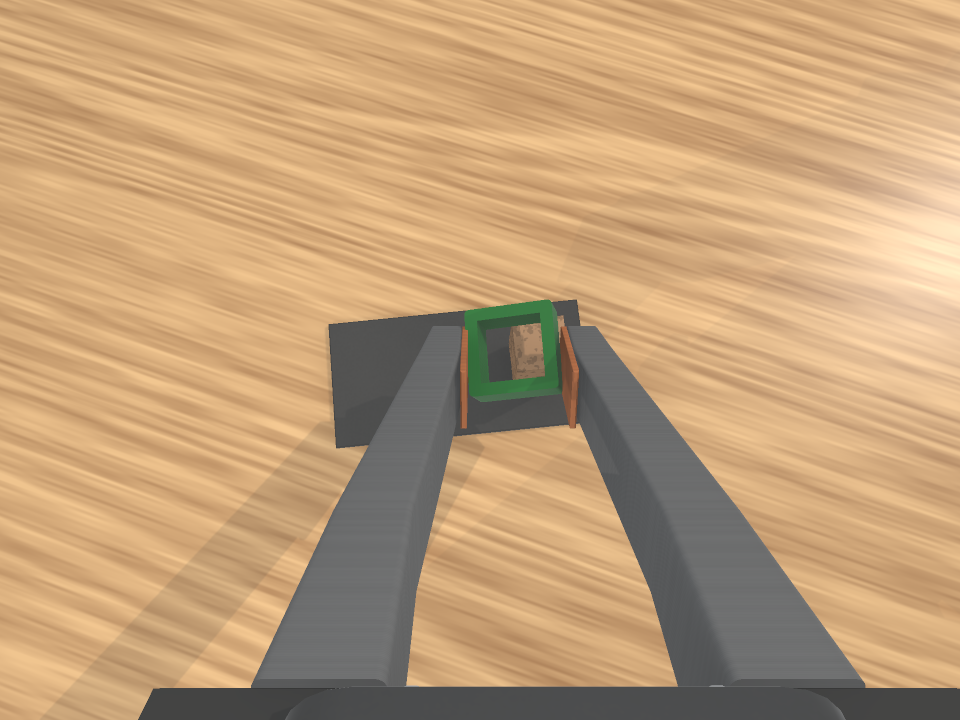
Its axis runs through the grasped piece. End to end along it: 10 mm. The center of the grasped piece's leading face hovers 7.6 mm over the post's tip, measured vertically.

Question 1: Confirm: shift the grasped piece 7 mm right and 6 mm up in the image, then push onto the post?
No. Swing the grasped piece's rear end 13.7° right, pivoting on its lower end. Twist it 2.0° counterclockwise, as seen from its rear end. Then make that move, and guide it straight on.
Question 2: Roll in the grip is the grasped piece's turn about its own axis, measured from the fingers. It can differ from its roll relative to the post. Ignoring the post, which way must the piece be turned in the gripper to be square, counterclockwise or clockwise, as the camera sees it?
It must be turned clockwise in the gripper.
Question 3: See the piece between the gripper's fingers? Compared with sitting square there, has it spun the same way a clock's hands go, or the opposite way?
It has spun the opposite way to a clock's hands, by 3.9°.
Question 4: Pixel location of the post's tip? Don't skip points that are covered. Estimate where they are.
(541, 341)
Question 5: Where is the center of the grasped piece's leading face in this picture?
(517, 355)
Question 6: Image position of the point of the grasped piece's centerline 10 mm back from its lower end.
(510, 348)
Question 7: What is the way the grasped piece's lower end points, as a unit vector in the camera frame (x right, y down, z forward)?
[0.24, 0.20, 0.95]
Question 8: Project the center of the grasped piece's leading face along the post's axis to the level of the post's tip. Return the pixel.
(516, 361)
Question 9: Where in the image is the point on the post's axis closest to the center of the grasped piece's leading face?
(543, 335)
